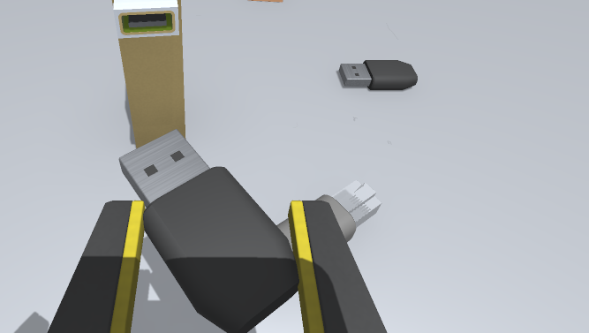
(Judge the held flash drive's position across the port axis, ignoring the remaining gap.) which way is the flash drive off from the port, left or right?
left
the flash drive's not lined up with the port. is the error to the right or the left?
to the left
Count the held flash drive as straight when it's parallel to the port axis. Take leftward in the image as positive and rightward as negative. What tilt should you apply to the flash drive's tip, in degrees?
-27°
